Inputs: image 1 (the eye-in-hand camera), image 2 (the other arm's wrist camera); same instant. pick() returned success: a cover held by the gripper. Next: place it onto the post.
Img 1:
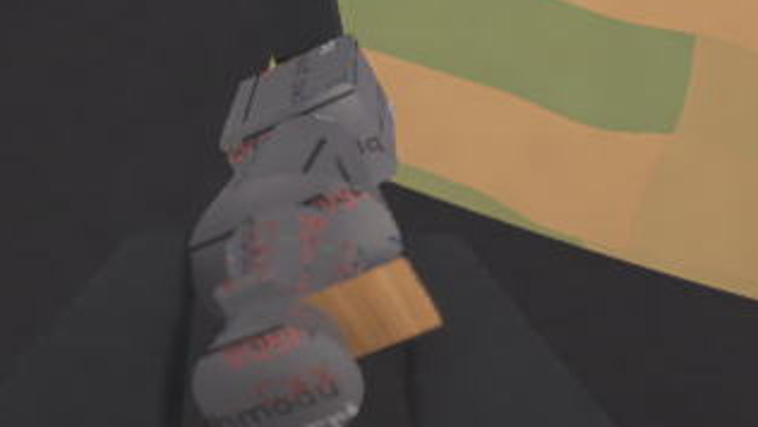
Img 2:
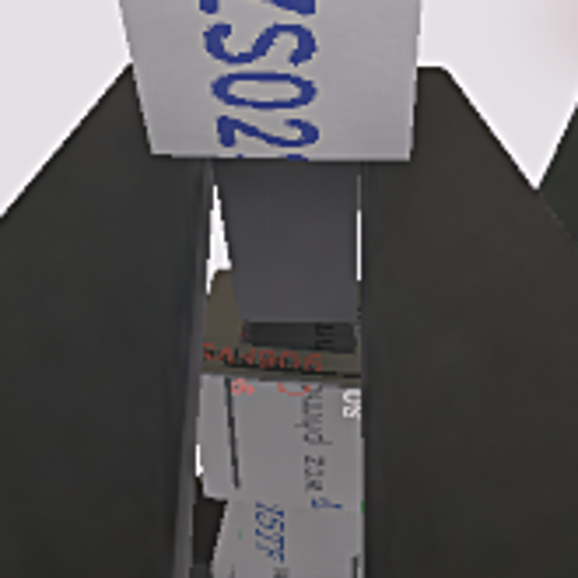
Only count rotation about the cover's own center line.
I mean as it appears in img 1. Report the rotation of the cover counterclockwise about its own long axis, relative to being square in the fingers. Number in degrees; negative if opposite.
27
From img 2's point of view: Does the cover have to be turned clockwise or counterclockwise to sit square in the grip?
Counterclockwise
